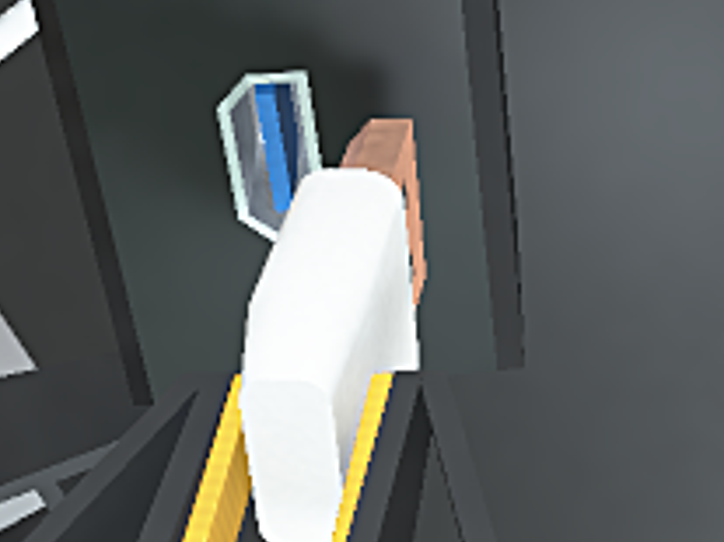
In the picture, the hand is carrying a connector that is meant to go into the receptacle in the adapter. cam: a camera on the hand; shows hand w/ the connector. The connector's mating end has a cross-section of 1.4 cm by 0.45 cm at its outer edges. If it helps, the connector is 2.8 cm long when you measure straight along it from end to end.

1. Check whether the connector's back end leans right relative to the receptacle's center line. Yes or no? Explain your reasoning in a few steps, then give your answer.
Tip at (388, 196)
20 mm back along its center line: (323, 383)
If it were straight, that would be at (383, 399)
The difference has a component of 60.6 px left
At about 16.14 px/mm, that's 60.6 / 16.14 = 3.8 mm
Its back end leans asin(3.8 / 20) = 11° that way, so its tip points right
So: no
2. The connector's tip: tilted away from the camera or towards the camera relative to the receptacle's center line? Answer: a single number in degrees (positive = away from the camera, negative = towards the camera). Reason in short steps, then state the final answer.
If it were straight, the connector would be seen about 40° from end-on
It's seen about 38° from end-on
Its back end leans 40 - 38 = 2° towards the camera, so its tip points away from the camera
So: 2
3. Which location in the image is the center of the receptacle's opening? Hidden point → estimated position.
(274, 160)
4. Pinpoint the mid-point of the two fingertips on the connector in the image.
(321, 394)
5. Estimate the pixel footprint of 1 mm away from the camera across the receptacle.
10.5
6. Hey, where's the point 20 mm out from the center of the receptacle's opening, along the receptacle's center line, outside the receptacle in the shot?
(255, 354)
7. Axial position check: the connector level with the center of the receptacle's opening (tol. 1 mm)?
no
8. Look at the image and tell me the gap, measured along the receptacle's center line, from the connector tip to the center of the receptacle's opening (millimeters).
5.5
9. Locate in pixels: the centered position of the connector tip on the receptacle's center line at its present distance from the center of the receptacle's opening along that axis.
(269, 209)
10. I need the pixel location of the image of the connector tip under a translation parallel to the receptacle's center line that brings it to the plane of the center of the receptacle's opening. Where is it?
(389, 148)
